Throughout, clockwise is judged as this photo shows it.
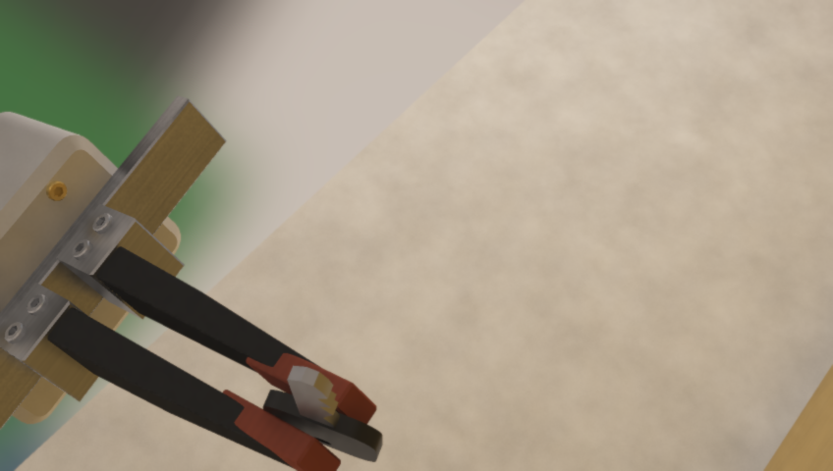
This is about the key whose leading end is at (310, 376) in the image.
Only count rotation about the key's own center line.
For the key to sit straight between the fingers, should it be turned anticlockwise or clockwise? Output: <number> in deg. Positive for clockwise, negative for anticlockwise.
12
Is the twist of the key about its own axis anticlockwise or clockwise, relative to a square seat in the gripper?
Anticlockwise
